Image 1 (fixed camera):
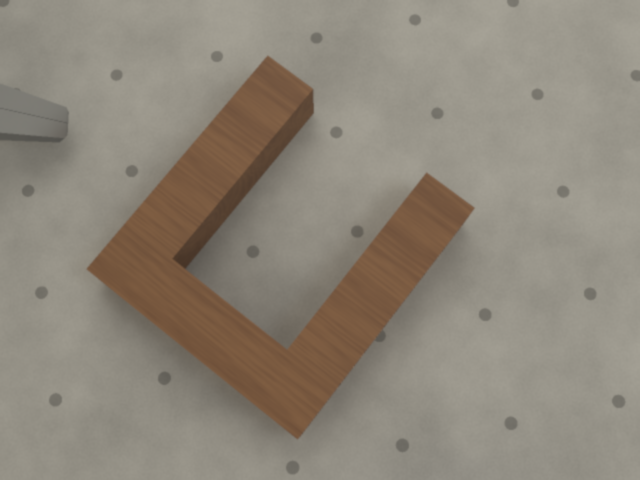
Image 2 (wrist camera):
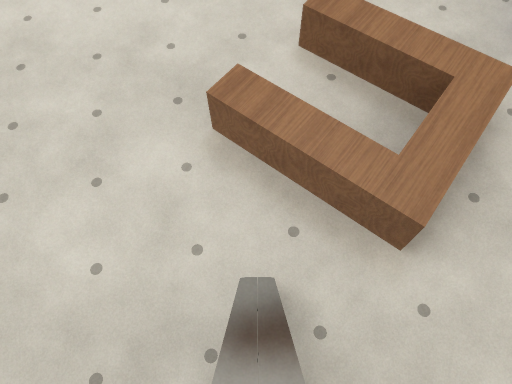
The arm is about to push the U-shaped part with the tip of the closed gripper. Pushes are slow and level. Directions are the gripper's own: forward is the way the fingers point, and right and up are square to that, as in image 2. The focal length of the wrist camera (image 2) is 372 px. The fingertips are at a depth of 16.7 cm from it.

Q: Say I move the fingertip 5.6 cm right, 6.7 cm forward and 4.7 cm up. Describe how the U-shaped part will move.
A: It slides along with almost no turn.

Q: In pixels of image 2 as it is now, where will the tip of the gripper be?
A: (356, 133)
